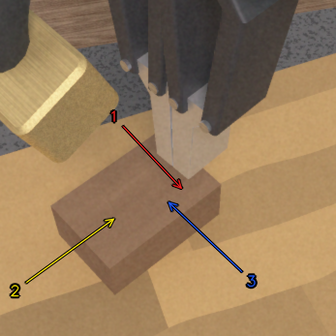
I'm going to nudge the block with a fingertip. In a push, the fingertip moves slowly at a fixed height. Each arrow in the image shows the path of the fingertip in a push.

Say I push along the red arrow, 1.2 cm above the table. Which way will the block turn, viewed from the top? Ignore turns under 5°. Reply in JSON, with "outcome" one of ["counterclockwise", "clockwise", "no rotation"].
{"outcome": "clockwise"}
